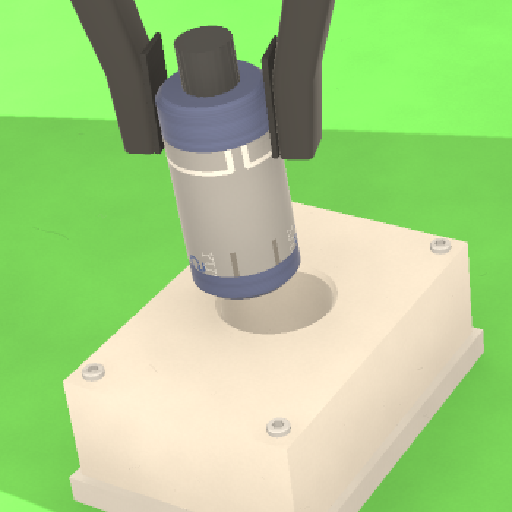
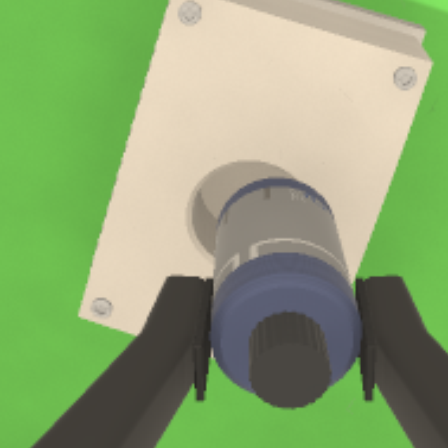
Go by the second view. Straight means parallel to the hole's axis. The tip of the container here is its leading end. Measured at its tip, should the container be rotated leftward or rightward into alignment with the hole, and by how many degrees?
Rightward, 3°
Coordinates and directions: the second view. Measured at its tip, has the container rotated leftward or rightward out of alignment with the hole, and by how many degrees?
Leftward, 3°
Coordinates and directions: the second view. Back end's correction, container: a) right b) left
b
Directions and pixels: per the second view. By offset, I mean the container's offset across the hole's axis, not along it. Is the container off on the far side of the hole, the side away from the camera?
No
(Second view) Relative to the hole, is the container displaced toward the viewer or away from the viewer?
Toward the viewer
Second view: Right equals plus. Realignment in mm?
-7 mm
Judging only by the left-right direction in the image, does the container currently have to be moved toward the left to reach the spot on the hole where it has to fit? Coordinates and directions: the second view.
Yes
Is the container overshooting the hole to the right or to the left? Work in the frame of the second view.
right
